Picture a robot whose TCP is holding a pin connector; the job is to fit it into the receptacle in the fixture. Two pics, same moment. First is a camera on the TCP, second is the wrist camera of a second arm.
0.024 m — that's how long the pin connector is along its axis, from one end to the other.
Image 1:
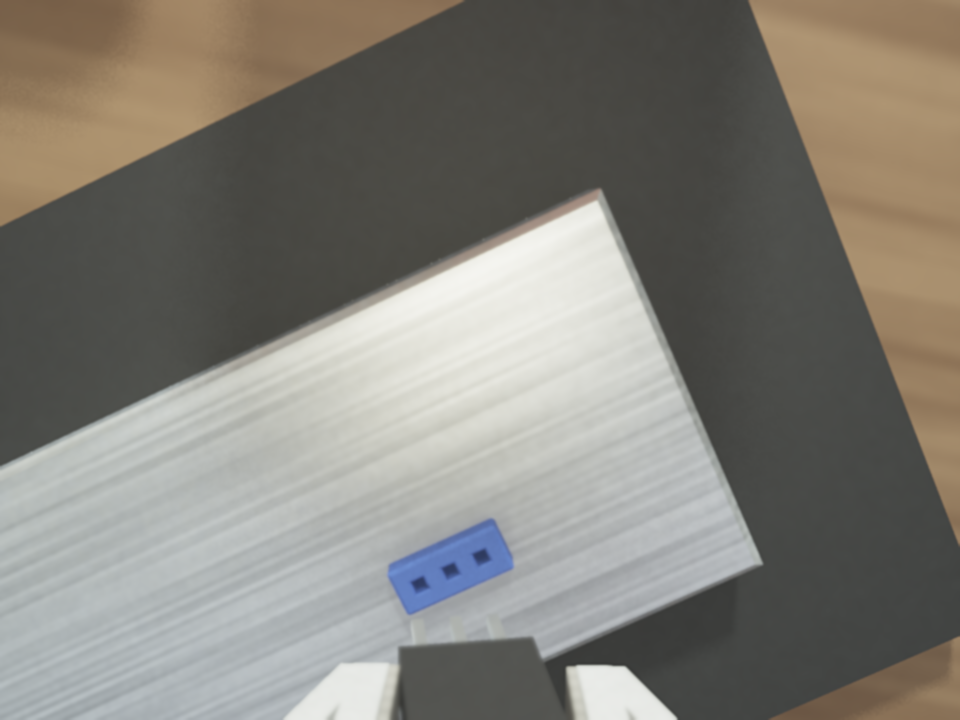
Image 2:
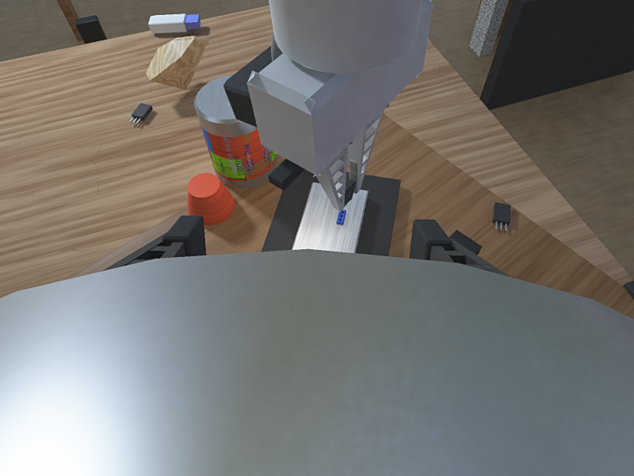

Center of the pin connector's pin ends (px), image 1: (455,621)
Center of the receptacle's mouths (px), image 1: (450,572)
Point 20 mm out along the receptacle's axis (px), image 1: (449,675)
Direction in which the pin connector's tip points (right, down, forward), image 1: [-0.16, -0.24, 0.96]
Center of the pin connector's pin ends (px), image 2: (343,208)
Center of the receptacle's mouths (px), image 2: (341,215)
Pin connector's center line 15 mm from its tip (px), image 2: (346,194)
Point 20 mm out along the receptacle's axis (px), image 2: (341,198)
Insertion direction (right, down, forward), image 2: [0.03, 0.56, 0.83]
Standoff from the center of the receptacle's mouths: 9.0 mm
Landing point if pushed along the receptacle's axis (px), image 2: (342,216)
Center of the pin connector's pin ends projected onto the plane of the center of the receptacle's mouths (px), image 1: (455,580)

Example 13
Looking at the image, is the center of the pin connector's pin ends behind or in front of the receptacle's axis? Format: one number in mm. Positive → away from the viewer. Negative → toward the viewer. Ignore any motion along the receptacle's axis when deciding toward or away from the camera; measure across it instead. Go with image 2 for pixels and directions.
-0.2

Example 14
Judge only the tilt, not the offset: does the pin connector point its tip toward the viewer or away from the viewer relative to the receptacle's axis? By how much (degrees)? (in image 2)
4° toward

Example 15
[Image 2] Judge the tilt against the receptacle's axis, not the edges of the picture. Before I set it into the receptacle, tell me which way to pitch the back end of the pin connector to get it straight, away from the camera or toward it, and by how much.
Toward the camera by 4°

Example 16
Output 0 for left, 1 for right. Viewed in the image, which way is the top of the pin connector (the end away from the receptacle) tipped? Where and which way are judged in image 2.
1

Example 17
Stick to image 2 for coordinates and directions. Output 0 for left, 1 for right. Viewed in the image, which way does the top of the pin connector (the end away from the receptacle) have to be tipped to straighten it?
0

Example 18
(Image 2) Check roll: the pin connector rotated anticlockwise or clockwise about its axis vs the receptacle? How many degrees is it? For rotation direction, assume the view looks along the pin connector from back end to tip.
25° clockwise
